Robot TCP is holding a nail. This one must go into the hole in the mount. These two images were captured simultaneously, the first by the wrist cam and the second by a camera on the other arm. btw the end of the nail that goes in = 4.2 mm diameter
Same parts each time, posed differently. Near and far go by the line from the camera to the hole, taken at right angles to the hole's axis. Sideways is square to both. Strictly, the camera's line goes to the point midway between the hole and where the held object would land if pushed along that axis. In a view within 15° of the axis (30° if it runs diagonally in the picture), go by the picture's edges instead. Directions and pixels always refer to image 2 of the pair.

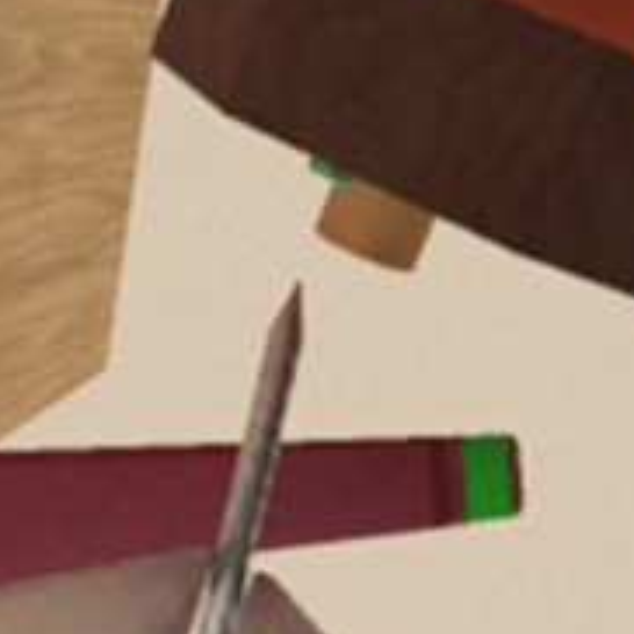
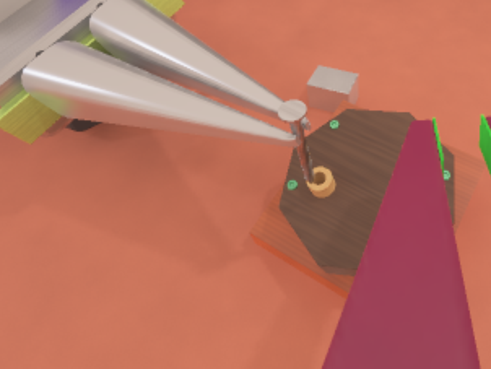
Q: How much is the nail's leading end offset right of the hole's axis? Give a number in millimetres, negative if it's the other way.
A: -4
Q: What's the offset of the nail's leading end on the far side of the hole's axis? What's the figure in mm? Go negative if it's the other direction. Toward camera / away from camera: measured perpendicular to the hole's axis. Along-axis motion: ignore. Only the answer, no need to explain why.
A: -4
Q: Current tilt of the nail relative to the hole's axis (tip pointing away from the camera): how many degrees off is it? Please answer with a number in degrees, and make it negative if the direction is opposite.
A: -4.1
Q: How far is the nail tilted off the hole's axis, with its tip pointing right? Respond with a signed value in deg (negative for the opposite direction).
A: -7.6
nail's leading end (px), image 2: (311, 183)
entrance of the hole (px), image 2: (319, 178)
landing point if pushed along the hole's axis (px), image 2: (314, 188)

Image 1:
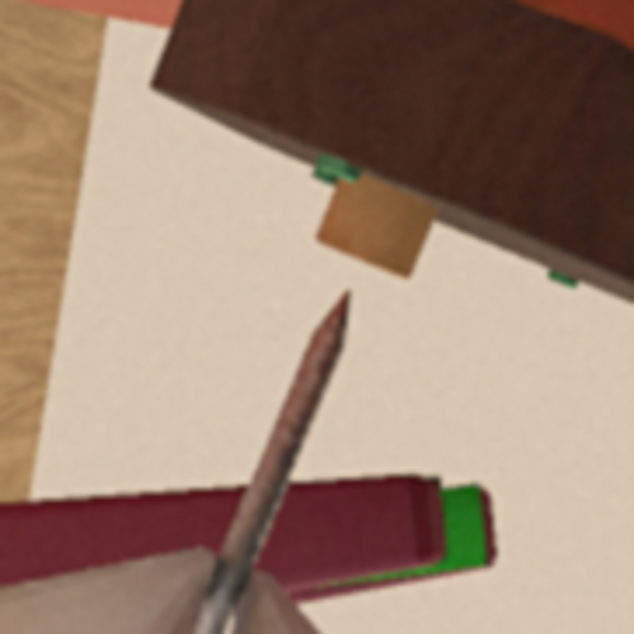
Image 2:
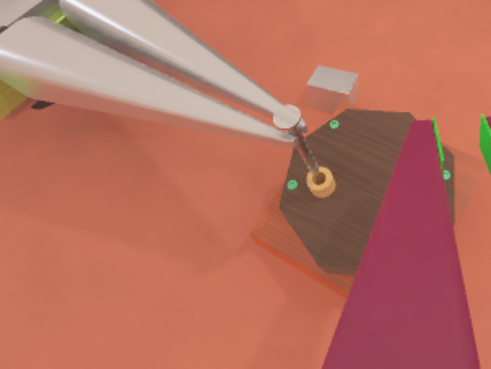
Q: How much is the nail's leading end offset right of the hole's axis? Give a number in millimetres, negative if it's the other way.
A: 0
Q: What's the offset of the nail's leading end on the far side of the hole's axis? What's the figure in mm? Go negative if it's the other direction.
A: 0
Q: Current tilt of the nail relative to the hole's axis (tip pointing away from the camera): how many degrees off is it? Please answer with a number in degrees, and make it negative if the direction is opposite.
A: 0.0
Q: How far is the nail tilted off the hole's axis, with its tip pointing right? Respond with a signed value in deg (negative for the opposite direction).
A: 0.0
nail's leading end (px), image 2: (317, 175)
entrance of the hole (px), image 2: (319, 178)
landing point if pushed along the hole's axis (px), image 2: (319, 178)
